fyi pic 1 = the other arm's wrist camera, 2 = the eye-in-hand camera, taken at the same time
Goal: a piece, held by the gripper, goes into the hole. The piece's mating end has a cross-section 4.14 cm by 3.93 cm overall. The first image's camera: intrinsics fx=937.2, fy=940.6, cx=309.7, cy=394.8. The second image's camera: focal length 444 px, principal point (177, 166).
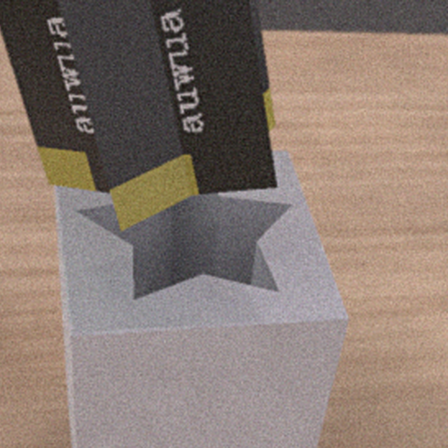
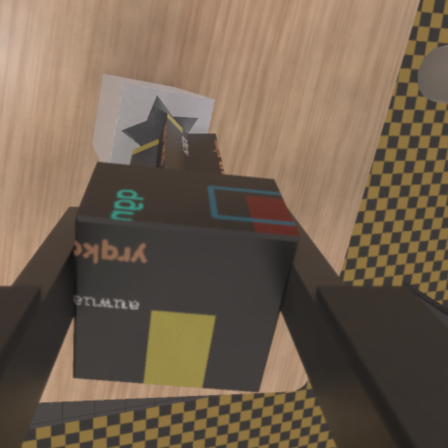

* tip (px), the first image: (174, 168)
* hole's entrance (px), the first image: (192, 230)
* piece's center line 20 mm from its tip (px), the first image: (147, 49)
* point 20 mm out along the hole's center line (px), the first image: (199, 138)
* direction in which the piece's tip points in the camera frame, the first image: [0.12, 0.78, 0.61]
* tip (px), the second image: (176, 153)
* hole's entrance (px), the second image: (162, 136)
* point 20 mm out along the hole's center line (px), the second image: (172, 144)
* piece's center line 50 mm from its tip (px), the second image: (176, 203)
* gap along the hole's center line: 17.2 mm
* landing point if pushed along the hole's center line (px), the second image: (167, 146)
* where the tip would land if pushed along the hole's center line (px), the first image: (170, 246)

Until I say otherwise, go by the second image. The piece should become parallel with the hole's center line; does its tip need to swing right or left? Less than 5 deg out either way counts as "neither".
left

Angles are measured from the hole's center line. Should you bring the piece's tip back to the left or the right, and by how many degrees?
The left, 16.0°

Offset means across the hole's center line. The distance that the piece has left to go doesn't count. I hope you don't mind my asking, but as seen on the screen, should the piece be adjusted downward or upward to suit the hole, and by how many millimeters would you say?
Upward, 5.6 mm

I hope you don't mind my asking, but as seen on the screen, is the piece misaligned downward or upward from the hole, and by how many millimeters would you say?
Downward, 5.6 mm

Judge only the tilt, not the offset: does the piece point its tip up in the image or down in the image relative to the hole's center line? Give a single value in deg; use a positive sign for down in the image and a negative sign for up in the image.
-9.4

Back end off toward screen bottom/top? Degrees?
Toward screen bottom, 9.4°

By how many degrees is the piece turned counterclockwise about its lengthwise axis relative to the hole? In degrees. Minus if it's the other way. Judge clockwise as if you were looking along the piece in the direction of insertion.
6.7

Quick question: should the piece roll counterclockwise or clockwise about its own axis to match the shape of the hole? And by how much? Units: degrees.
clockwise, 6.7 deg
